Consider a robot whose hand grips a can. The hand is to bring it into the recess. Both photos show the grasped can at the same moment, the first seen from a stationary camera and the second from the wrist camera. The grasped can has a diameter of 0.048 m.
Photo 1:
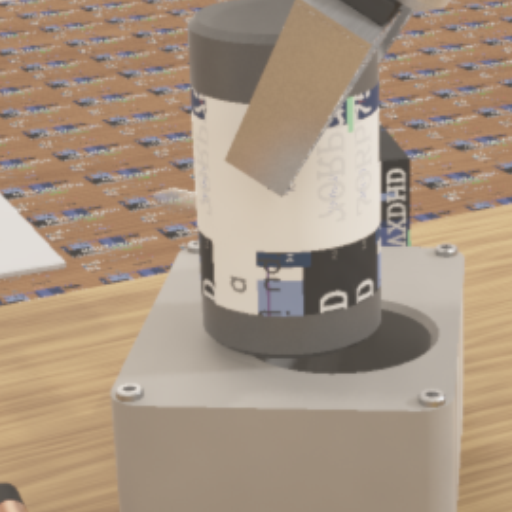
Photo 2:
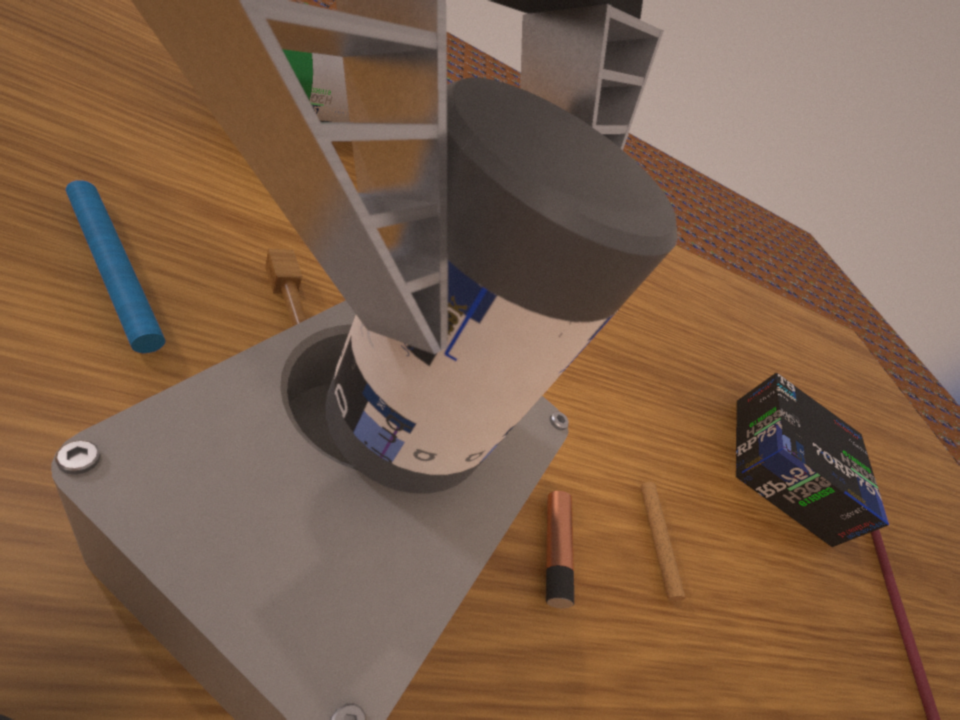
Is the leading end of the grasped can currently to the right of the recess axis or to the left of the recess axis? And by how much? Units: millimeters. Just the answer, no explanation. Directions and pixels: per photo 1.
Left, 12.7 mm
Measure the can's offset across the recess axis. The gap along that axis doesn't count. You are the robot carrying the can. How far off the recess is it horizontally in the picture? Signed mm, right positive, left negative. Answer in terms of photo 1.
-12.7 mm
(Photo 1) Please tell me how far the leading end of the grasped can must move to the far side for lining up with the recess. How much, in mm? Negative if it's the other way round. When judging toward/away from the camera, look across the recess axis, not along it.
-2.5
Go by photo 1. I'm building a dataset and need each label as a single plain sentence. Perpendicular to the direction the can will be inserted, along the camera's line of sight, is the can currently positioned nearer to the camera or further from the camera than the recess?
It is positioned further from the camera.
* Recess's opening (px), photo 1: [339, 333]
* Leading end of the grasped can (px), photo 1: [292, 326]
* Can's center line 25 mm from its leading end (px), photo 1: [289, 239]
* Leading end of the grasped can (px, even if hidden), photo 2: [409, 419]
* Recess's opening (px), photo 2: [377, 391]
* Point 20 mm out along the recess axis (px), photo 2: [398, 348]
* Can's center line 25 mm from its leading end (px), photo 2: [441, 366]
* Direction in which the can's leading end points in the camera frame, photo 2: [-0.43, 0.61, 0.67]
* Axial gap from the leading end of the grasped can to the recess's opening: 1.5 mm
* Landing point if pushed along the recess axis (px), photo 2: [407, 422]
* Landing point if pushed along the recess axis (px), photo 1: [292, 331]
